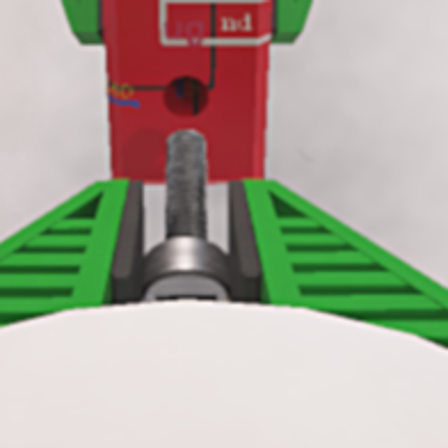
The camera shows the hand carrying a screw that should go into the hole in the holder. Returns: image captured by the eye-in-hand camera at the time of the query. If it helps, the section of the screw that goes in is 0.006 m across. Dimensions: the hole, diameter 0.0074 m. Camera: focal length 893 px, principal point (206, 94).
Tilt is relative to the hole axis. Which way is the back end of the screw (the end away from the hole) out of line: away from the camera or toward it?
Away from the camera
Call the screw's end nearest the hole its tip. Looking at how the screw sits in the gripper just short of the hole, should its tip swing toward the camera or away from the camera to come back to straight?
Its tip should swing 18.1° away from the camera.
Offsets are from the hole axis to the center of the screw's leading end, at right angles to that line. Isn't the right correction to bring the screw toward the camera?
Yes
